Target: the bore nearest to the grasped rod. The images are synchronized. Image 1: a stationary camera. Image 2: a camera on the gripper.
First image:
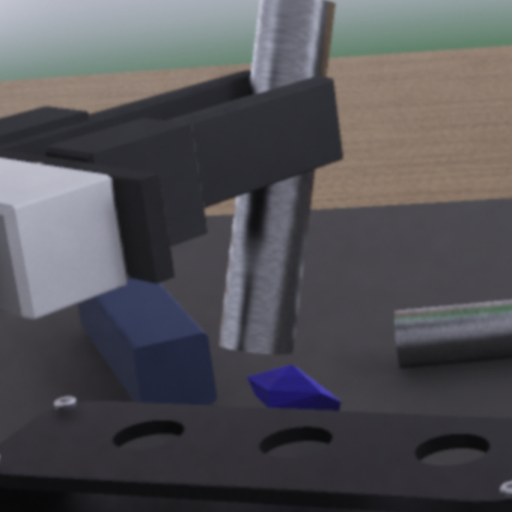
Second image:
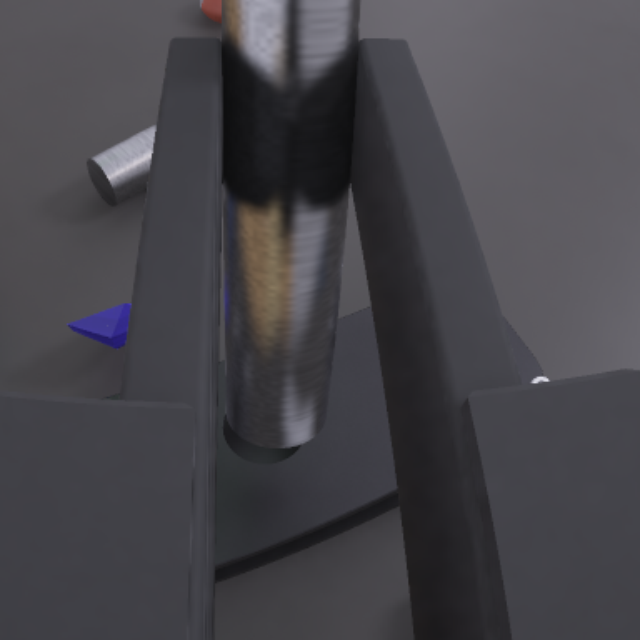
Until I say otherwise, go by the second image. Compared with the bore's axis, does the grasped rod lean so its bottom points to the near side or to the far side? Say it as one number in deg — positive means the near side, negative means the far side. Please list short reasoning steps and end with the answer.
Bottom at (276, 411)
50 mm back along its center line: (286, 193)
If it were straight, that would be at (293, 263)
The difference has a component of 81.5 px to the far side
At about 4.93 px/mm, that's 81.5 / 4.93 = 16.5 mm
Its top leans asin(16.5 / 50) = 19° that way, so its bottom points to the near side
So: 19

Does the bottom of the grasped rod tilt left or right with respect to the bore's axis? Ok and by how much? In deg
2 degrees right

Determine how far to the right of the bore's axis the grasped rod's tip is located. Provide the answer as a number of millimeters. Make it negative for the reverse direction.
2.3

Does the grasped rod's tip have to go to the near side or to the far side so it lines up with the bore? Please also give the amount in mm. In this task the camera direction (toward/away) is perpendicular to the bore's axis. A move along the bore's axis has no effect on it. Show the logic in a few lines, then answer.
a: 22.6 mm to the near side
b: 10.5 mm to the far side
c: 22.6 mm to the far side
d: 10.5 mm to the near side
The second image: bottom at (276, 411), bore at (264, 426)
The first image: bottom at (255, 348), bore at (295, 441)
Let g be the gap along the axis, d the offset away from the second image's camera, and s the offset to the right in the second image
s ≈ 2.3 mm
In the second image it looks 3.3 mm out along the axis: 0.4 g + 0.92 d - 0.02 s = 3.3
In the first image it looks 26.8 mm out along the axis: 0.92 g + 0.22 d - 0.33 s = 26.8
Solving: g = 32.5 mm, d = -10.5 mm
So: b
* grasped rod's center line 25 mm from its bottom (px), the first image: (266, 258)
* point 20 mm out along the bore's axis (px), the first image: (286, 376)
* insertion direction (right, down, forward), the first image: [0.09, 0.95, 0.30]
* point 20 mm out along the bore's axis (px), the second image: (267, 392)
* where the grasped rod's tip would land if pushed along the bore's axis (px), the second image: (270, 464)
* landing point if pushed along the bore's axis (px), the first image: (271, 456)

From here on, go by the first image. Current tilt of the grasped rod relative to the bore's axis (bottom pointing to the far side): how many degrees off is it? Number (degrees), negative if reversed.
-13

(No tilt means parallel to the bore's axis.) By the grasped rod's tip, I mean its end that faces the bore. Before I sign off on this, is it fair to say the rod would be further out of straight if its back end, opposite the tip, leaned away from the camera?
Yes
